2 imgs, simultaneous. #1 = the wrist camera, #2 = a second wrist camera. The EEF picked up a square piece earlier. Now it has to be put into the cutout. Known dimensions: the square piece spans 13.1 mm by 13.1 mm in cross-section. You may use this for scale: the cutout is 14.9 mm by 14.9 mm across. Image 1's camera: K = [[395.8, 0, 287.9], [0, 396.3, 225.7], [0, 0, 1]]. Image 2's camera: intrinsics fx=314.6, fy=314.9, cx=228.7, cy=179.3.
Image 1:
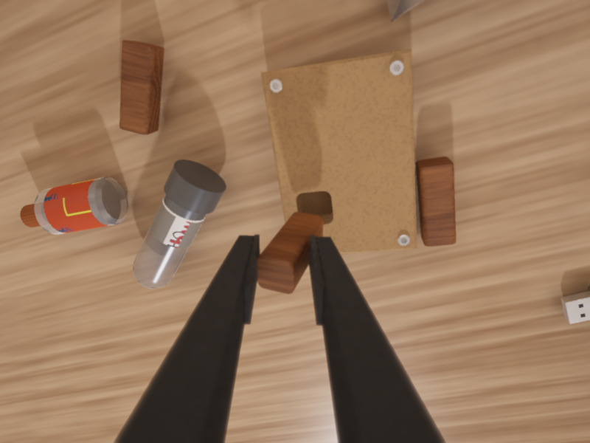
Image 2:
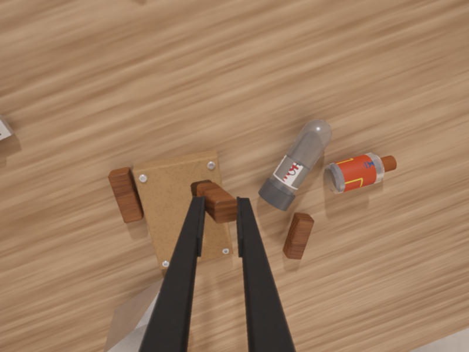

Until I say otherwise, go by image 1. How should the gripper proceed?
Tilt the square piece's tail end 11 deg right and 9 deg toward the camera, pivoting on its leading end. Turn it 9 deg counterclockwise, as seen from its tail end. Move the square piece 0.9 mm right and 4.1 mm toward the camera. Then push it straight in.
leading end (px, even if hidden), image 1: (307, 227)
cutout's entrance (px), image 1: (314, 208)
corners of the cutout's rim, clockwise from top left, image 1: (295, 193), (330, 190), (334, 223), (299, 226)
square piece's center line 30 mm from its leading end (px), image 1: (279, 268)
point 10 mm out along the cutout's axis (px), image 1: (312, 217)
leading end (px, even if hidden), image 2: (206, 192)
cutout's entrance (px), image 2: (202, 190)
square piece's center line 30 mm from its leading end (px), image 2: (223, 208)
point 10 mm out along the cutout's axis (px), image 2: (203, 197)
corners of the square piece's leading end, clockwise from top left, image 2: (197, 184), (215, 182), (215, 200), (197, 202)
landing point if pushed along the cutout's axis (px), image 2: (205, 185)
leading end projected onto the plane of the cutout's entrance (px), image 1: (310, 216)
